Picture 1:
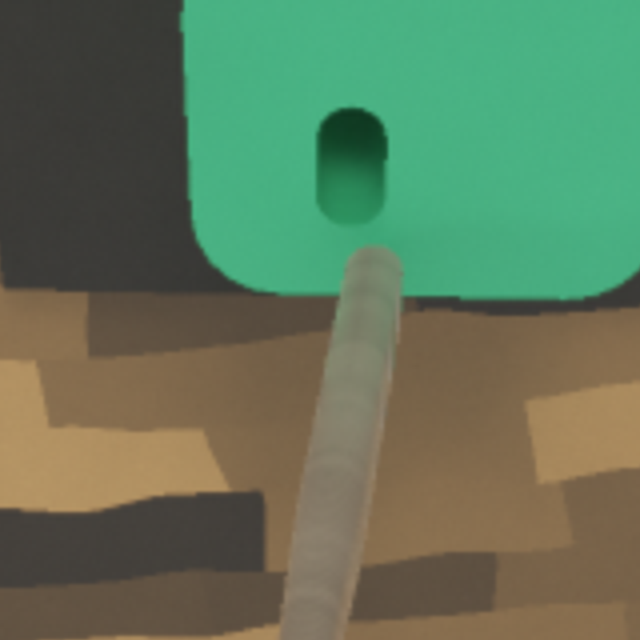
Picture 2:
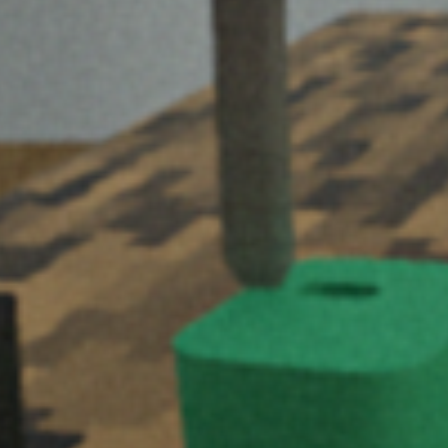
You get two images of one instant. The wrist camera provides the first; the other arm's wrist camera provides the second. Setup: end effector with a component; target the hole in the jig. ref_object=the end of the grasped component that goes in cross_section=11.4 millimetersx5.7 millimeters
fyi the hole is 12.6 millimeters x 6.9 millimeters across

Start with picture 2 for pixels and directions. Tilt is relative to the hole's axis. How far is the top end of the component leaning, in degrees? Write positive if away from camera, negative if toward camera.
+4°
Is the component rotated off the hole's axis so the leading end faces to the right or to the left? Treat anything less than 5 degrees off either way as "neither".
neither
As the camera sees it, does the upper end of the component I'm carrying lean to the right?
Yes
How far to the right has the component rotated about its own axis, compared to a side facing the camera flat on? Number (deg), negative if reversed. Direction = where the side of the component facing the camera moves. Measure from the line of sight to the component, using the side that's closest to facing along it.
-28
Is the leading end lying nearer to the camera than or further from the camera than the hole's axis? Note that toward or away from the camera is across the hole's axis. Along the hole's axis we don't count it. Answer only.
further
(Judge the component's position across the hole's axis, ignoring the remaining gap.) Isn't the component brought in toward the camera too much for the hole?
No
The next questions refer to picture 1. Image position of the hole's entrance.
[351, 168]
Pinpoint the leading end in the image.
[377, 275]
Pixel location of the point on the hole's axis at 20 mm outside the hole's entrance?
[343, 278]
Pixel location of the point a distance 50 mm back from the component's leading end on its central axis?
[317, 599]
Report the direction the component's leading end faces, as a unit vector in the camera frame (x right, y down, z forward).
[0.14, -0.71, 0.69]
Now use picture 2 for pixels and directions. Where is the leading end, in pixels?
[260, 285]
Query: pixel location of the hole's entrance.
[338, 289]
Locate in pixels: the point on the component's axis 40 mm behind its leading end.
[248, 9]
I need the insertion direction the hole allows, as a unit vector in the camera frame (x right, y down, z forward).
[0.04, 0.95, 0.32]
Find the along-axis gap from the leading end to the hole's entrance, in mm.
1 mm
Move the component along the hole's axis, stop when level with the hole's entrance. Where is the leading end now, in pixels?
[260, 290]
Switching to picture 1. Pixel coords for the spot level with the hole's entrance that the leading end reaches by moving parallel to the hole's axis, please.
[377, 271]
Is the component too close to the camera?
No.
